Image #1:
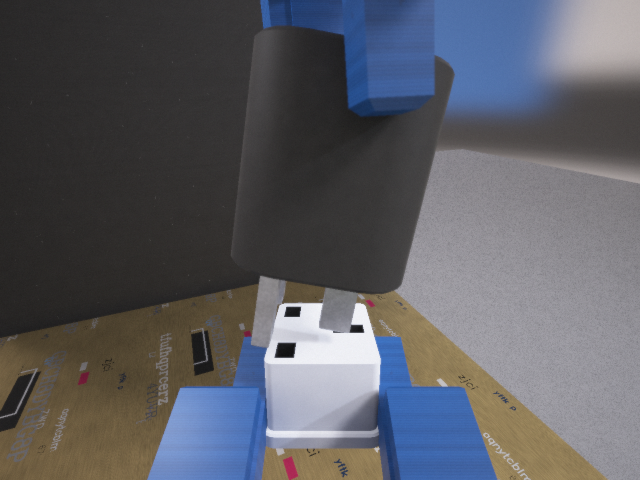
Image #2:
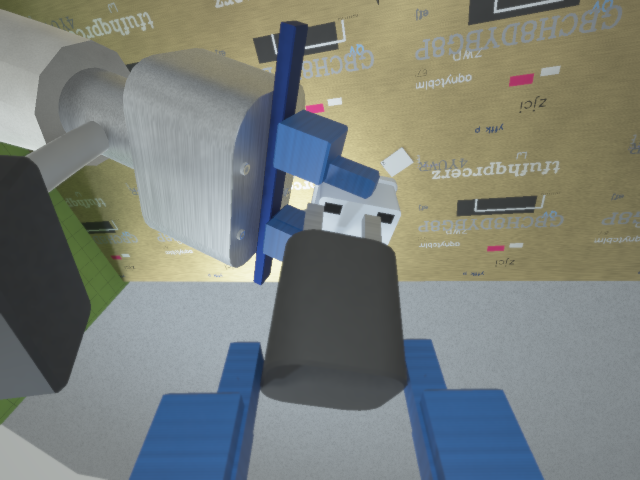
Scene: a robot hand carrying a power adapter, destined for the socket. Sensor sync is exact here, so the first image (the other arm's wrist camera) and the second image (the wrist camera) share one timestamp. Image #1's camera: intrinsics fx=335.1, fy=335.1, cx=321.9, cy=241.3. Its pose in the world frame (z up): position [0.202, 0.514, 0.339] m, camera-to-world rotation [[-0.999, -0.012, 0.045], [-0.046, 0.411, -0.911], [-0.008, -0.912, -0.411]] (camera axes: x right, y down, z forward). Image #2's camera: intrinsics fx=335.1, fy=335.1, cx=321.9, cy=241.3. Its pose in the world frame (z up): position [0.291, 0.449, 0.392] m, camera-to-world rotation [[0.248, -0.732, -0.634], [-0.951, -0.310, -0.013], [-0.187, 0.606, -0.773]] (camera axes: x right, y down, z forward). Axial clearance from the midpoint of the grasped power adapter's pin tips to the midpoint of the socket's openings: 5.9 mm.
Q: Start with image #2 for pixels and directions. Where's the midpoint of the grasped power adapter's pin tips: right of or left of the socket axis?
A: left

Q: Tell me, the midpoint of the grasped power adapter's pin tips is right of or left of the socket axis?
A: left

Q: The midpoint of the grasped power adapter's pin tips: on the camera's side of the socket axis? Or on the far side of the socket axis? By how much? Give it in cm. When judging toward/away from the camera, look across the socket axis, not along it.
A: camera's side, 0.6 cm

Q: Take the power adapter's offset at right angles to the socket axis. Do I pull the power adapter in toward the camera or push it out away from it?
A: Push it out away from the camera, 6 mm.

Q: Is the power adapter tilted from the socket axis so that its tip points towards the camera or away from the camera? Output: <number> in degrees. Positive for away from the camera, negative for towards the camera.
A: -9.4

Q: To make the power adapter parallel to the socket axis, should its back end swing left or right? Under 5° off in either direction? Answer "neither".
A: neither

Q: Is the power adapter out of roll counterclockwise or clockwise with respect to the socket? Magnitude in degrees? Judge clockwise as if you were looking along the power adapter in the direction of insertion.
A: clockwise, 0.7°

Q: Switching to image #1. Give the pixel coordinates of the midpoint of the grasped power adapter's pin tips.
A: [305, 323]

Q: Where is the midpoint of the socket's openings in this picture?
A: [322, 328]

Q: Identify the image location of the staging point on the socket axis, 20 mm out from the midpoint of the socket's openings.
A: [322, 263]

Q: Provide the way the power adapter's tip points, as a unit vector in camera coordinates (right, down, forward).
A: [-0.17, 0.95, 0.26]

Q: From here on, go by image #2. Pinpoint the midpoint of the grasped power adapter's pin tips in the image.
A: [337, 228]

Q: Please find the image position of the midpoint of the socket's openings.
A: [352, 231]

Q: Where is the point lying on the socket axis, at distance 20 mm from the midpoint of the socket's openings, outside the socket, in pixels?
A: [355, 263]

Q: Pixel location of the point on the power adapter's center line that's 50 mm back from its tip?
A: [331, 348]

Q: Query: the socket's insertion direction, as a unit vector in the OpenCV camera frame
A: [0.02, -0.65, 0.76]

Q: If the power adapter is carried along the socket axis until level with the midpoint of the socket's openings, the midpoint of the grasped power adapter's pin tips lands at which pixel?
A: [337, 219]

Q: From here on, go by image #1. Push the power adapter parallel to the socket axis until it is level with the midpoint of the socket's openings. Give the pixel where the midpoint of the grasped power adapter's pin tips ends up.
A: [305, 343]
